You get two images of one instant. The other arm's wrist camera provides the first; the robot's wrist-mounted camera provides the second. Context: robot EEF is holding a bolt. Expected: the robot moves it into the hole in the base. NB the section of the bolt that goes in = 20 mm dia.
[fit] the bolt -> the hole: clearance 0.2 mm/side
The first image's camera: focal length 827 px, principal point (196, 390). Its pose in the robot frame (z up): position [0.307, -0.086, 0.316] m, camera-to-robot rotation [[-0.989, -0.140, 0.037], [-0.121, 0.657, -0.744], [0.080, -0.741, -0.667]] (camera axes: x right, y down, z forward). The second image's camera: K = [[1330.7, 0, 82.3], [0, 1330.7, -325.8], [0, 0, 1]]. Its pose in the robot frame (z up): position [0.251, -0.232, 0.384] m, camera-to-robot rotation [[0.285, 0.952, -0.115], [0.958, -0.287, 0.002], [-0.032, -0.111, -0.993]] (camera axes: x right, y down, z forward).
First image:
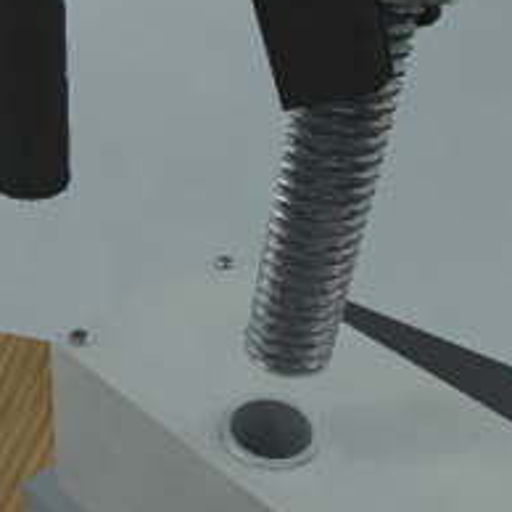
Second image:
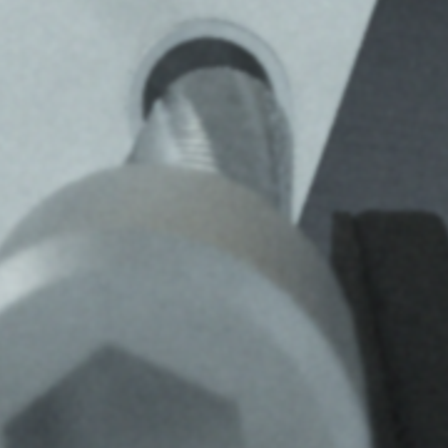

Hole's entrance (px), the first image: (271, 428)
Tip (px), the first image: (286, 355)
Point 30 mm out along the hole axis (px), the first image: (290, 329)
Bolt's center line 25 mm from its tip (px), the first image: (309, 253)
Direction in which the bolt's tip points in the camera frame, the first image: [-0.13, 0.81, 0.57]
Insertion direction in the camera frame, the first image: [-0.08, 0.74, 0.67]
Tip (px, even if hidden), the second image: (219, 140)
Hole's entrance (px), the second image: (208, 105)
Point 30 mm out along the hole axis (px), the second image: (223, 154)
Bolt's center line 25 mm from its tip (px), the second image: (206, 191)
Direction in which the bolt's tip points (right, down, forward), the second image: [0.16, 0.11, 0.98]
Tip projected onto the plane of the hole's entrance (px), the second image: (208, 104)
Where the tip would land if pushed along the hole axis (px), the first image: (271, 428)
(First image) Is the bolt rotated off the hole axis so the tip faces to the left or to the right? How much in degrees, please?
1° left
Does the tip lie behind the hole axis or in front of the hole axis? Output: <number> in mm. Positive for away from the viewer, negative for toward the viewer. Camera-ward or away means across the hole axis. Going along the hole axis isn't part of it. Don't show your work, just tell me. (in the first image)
0.0
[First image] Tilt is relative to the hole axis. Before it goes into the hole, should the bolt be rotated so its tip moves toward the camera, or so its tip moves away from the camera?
It should be rotated so its tip moves away from the camera.
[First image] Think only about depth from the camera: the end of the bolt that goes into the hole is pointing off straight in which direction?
Toward the camera
